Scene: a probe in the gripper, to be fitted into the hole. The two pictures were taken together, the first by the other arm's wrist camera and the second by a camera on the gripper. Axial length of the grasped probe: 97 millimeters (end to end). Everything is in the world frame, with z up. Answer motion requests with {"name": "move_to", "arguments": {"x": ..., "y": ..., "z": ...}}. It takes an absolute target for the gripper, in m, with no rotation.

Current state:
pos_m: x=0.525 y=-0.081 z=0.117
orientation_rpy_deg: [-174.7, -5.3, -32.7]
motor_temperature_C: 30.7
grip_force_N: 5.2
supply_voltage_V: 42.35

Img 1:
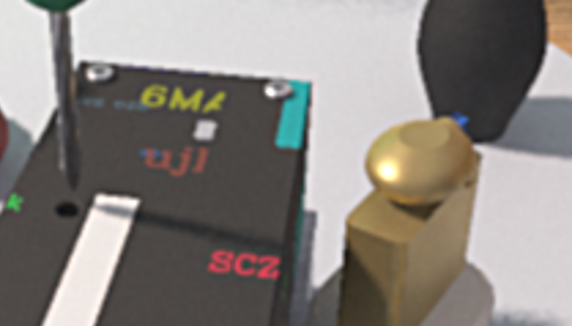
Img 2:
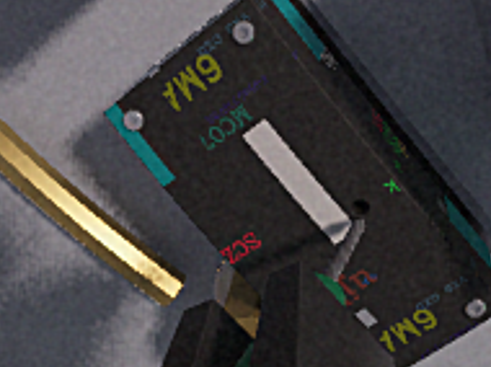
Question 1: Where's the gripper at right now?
x=0.525 y=-0.081 z=0.117
